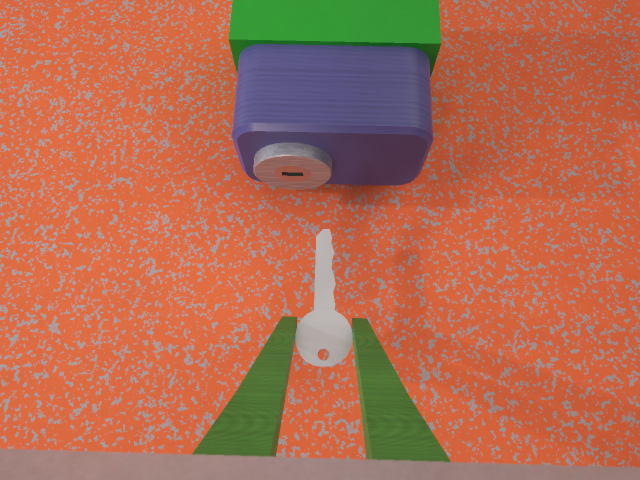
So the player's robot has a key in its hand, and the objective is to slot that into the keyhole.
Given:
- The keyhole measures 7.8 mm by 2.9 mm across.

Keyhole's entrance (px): (292, 174)
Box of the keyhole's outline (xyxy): [281, 171, 303, 176]
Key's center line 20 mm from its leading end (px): (325, 282)
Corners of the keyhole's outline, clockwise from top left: (281, 171), (303, 172), (303, 176), (282, 175)
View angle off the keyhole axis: 64.2 degrees
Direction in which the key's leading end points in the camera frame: [0.03, -0.95, 0.32]
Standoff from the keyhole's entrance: 19 mm
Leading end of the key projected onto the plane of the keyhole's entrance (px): (327, 184)
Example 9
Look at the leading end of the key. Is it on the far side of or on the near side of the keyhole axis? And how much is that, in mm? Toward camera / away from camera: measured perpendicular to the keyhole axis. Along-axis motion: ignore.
7 mm to the far side
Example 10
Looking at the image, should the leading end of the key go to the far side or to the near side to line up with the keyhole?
Near side
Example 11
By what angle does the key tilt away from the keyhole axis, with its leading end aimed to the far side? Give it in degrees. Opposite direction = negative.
0.0
